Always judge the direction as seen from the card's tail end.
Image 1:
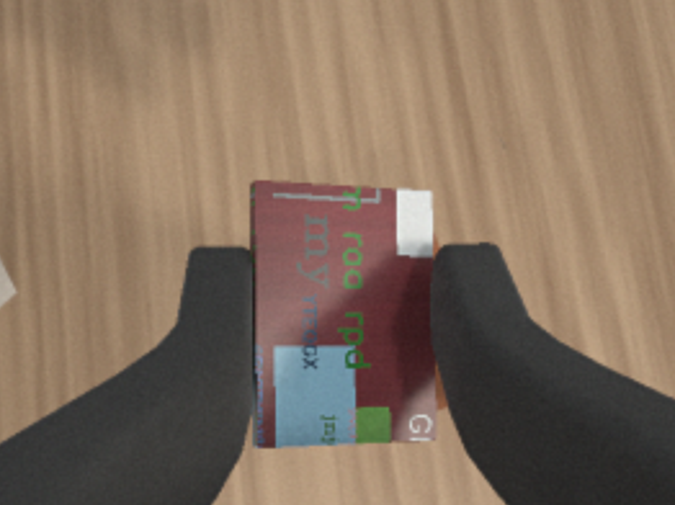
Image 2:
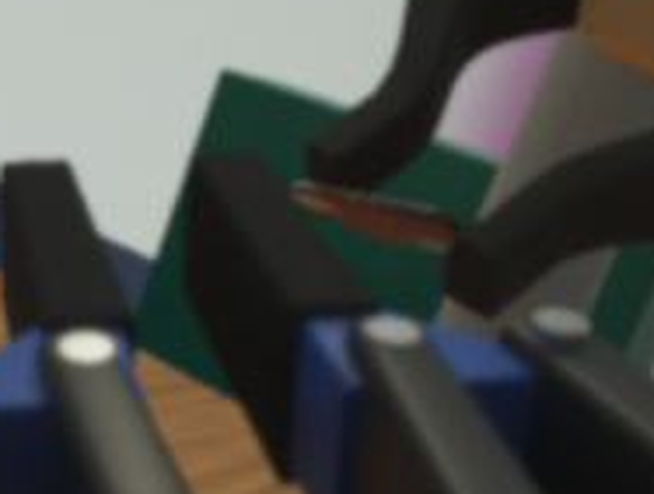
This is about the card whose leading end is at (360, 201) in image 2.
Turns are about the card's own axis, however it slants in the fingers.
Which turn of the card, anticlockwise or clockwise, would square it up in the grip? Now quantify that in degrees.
20° anticlockwise

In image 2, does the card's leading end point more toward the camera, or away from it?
Toward

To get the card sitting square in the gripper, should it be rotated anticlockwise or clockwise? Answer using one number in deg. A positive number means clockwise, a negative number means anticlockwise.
-20
